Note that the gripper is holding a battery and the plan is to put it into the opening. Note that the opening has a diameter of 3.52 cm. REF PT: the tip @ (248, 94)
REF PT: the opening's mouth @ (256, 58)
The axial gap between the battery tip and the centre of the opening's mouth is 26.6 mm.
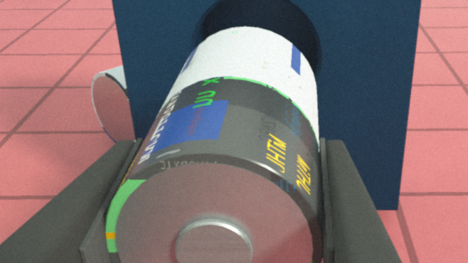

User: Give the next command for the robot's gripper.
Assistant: It's lined up and straight, so guide it straight in.
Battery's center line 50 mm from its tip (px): (223, 208)
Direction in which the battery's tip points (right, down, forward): [0.01, -0.53, 0.85]
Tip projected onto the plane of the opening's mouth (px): (255, 58)
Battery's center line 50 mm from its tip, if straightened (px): (225, 208)
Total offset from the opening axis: 0.1 mm
